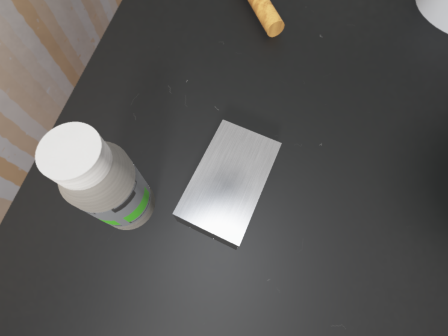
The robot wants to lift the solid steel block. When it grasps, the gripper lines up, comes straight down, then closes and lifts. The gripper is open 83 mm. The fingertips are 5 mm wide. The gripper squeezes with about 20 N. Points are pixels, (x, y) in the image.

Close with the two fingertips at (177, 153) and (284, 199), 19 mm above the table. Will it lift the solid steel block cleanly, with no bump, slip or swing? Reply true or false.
true
